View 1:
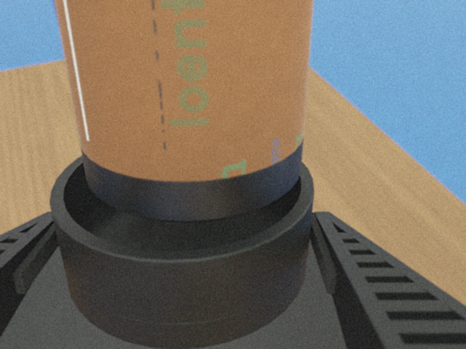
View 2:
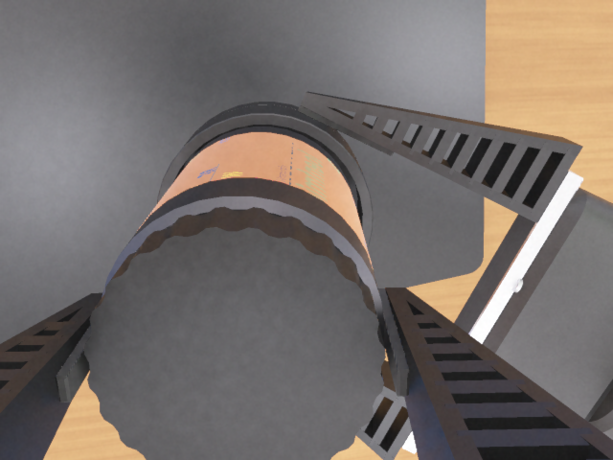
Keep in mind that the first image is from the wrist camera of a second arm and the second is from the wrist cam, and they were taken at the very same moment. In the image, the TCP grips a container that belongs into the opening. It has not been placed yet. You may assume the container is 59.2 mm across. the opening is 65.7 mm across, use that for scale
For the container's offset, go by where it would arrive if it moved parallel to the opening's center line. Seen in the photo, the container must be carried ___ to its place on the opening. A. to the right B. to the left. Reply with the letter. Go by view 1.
B

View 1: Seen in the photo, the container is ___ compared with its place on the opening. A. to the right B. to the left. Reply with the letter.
A

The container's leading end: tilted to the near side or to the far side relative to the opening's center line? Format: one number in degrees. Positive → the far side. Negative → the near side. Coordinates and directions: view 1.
-1

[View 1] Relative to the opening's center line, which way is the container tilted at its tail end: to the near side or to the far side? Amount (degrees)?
1° to the far side
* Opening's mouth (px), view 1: (184, 177)
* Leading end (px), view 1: (195, 167)
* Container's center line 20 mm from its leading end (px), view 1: (192, 100)
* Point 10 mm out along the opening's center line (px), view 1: (182, 146)
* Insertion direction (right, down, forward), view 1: [0.00, 0.87, 0.49]
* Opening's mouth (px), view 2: (265, 222)
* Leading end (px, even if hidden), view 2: (264, 215)
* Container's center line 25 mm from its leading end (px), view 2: (259, 241)
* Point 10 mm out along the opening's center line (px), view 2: (263, 232)
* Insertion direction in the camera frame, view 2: [-0.02, -0.33, 0.94]
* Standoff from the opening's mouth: 2.5 mm
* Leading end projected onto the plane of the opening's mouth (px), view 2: (264, 212)
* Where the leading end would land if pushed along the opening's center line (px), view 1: (195, 175)
